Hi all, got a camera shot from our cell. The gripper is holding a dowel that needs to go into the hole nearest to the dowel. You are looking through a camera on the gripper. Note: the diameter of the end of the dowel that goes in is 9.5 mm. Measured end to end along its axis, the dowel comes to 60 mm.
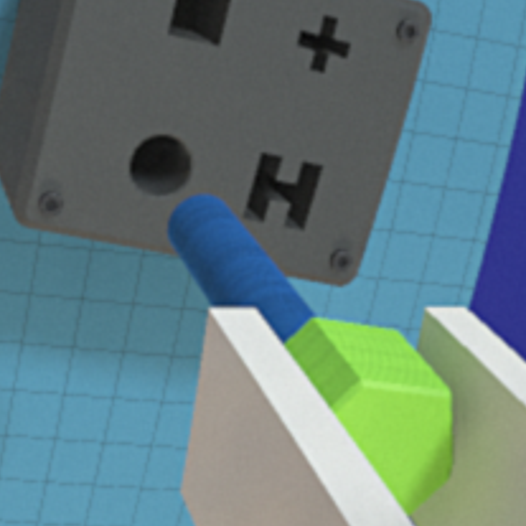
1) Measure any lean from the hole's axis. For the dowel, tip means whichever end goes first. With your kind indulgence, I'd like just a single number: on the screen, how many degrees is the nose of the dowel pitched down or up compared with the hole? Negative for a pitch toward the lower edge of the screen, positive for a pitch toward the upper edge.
+5°
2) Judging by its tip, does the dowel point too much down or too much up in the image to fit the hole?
up
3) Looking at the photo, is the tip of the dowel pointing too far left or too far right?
It's pointing too far left.
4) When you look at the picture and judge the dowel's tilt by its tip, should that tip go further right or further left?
The tip should go further right.
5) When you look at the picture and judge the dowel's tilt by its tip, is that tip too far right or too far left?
The tip is too far left.
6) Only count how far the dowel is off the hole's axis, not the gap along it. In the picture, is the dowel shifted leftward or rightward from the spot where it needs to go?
It's shifted leftward.
